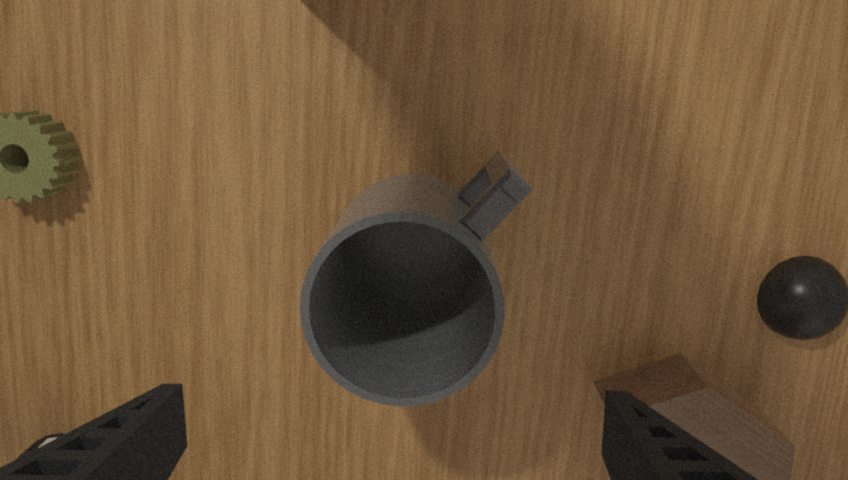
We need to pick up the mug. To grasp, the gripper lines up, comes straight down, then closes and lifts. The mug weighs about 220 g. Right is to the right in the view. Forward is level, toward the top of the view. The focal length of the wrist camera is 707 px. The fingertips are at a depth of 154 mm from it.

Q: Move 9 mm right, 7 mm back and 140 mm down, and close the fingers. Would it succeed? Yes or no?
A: No

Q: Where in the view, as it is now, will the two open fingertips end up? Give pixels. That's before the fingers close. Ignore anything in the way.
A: (328, 267) and (550, 269)

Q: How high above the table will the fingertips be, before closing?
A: 66 mm
